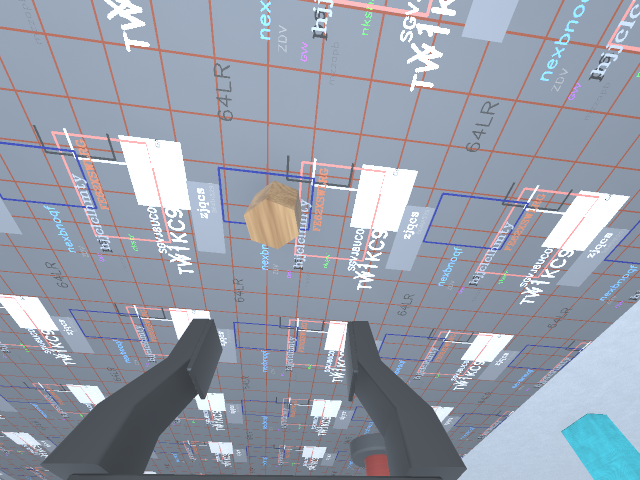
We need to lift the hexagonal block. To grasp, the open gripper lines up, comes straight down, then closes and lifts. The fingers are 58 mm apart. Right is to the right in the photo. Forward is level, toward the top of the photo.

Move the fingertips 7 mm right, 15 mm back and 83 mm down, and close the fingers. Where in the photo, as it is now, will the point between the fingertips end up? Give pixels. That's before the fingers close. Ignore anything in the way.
(307, 256)

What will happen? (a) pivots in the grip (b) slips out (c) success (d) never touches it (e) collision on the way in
d

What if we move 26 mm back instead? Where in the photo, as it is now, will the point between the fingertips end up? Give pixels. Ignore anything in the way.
(286, 367)

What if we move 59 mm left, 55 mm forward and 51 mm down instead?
(170, 181)

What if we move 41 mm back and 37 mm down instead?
(294, 327)

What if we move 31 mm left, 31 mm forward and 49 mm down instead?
(232, 225)

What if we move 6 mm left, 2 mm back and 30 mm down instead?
(279, 292)

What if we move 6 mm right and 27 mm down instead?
(299, 293)

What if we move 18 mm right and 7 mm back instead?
(322, 345)
